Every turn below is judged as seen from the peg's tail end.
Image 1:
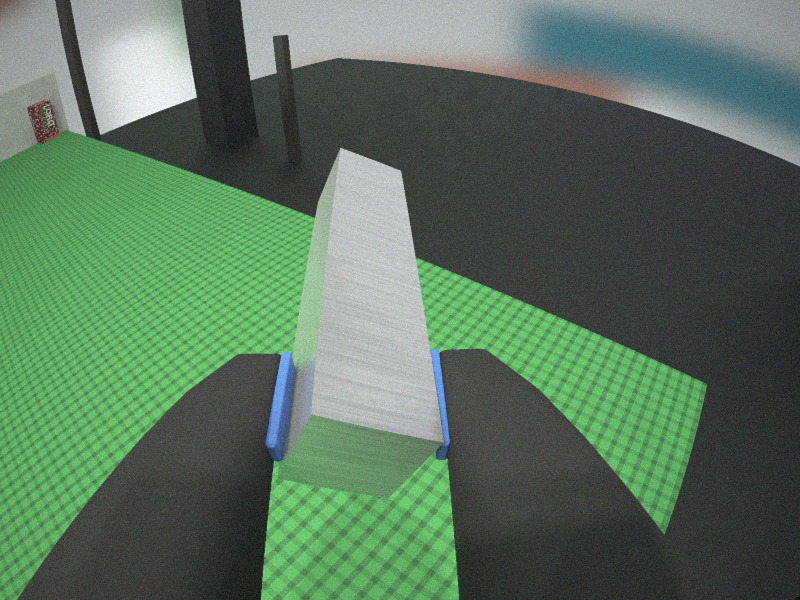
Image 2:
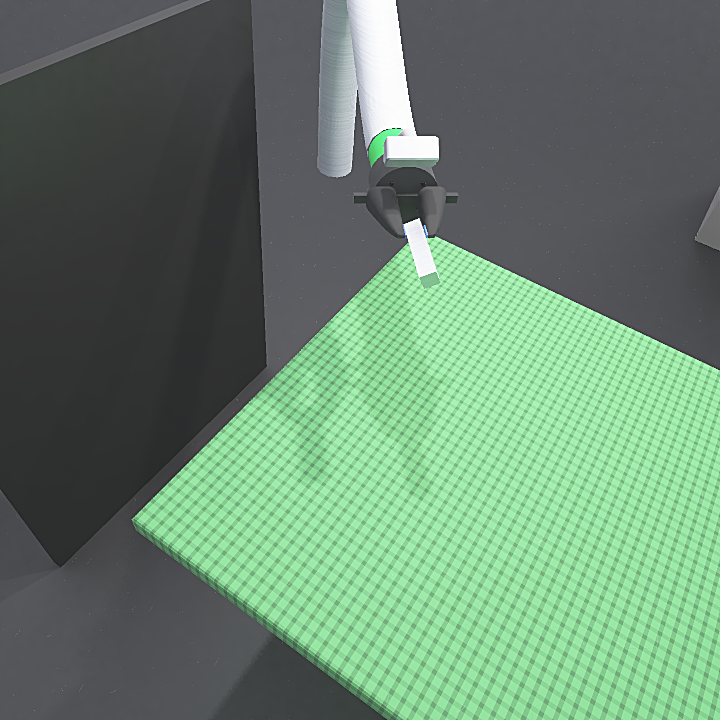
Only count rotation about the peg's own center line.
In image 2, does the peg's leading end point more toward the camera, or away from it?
Toward

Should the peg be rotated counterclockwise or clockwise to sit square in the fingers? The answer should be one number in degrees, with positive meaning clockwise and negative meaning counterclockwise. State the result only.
-25
